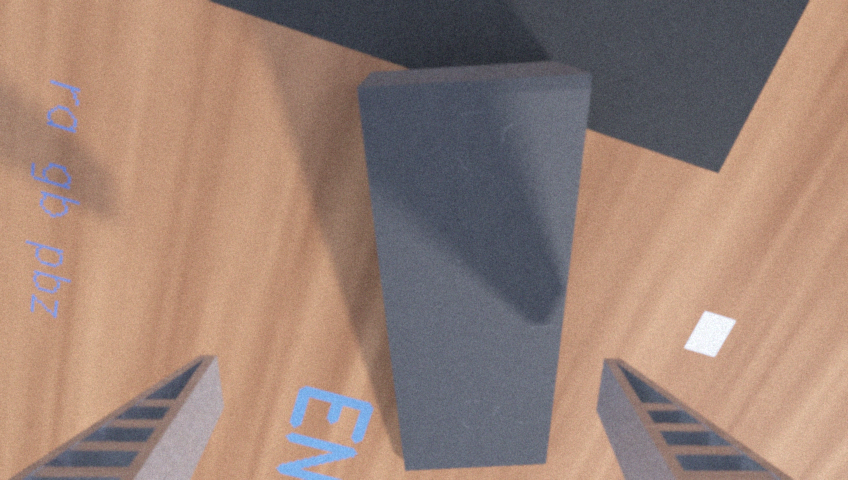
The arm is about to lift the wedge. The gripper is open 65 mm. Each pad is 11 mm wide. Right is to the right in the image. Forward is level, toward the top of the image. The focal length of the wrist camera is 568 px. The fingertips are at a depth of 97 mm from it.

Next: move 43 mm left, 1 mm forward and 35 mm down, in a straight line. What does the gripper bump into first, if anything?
The wedge
